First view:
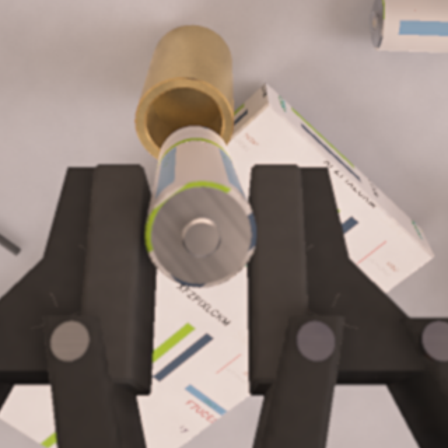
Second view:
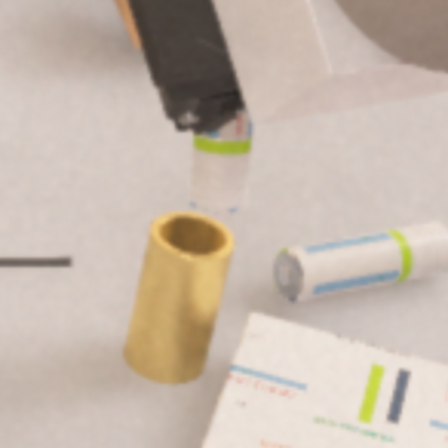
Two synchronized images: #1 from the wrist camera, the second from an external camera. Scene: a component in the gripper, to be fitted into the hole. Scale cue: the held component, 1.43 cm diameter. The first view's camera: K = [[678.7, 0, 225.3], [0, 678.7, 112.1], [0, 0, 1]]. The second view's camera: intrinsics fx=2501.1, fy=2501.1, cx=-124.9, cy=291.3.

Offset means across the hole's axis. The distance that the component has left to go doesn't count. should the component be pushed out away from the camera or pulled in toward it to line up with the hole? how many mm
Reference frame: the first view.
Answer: pulled in toward the camera, 3 mm
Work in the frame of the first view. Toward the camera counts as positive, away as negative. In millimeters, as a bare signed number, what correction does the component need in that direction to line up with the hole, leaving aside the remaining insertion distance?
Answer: 3
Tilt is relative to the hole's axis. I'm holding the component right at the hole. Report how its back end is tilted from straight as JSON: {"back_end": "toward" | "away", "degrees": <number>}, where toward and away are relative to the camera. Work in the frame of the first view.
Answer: {"back_end": "toward", "degrees": 17}
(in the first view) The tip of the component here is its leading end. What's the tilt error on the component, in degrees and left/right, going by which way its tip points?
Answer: 2° left
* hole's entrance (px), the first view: (184, 124)
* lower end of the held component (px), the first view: (194, 161)
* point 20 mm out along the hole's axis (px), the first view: (178, 169)
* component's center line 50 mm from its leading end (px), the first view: (201, 235)
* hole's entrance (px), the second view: (192, 234)
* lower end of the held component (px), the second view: (216, 205)
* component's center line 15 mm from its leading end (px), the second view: (222, 145)
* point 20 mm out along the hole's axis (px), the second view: (208, 166)
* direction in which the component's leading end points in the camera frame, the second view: [-0.04, 0.95, 0.32]
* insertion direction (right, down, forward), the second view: [-0.12, 0.81, 0.57]
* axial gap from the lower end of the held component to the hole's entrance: 10 mm
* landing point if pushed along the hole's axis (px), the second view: (208, 240)
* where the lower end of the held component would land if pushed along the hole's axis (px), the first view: (196, 138)
